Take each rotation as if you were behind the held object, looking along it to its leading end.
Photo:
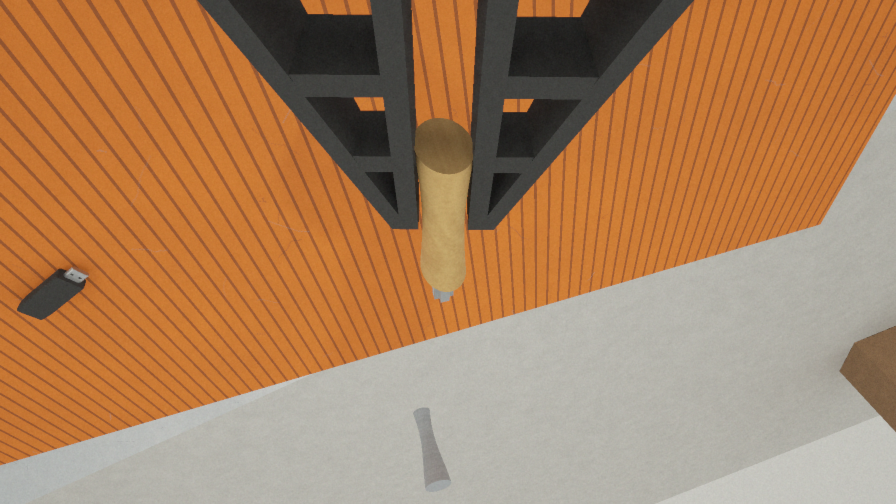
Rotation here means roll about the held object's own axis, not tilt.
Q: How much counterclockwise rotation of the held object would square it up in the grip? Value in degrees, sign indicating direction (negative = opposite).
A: -14
